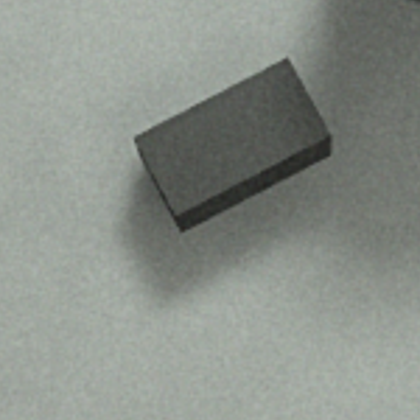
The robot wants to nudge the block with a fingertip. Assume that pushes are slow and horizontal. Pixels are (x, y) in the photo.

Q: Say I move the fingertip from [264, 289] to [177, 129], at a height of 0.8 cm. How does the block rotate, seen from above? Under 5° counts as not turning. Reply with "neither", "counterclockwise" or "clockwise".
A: clockwise
